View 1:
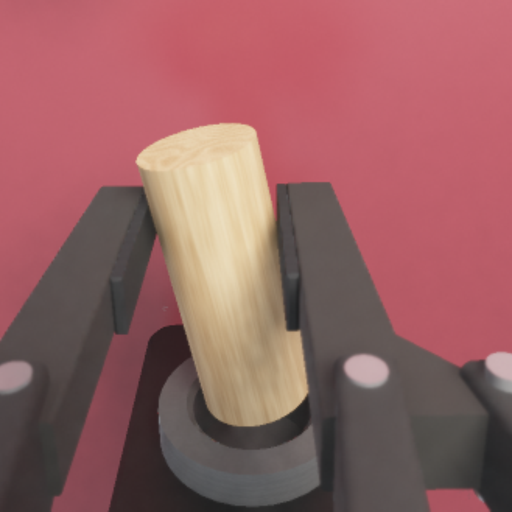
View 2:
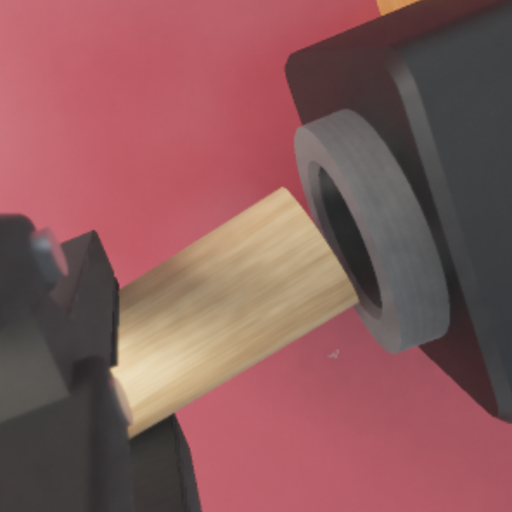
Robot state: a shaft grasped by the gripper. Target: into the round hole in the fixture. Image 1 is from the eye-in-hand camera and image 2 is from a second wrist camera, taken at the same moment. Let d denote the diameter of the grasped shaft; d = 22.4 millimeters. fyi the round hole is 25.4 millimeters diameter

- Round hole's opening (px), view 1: (252, 397)
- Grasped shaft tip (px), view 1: (257, 385)
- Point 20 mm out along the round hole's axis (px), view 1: (250, 316)
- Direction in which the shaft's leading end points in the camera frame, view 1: [0.21, 0.93, 0.30]
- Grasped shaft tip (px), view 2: (319, 244)
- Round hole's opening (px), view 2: (342, 239)
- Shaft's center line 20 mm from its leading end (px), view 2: (215, 307)
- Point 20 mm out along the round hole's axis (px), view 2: (229, 283)
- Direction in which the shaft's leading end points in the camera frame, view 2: [0.84, -0.54, -0.12]
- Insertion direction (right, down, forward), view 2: [0.93, -0.37, -0.08]
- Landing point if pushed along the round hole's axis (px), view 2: (342, 235)
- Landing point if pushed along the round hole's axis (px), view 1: (258, 401)
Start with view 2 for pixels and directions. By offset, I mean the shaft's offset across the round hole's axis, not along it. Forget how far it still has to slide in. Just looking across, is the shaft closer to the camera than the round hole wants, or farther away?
closer
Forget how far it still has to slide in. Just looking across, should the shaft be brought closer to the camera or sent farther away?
farther away
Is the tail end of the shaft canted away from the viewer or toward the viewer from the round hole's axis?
Away
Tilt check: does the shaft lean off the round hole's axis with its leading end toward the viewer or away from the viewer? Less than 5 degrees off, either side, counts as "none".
none
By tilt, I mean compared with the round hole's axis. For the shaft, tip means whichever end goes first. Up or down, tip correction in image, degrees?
Down 10°
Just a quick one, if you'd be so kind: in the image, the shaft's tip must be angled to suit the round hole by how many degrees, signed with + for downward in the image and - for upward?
+10°
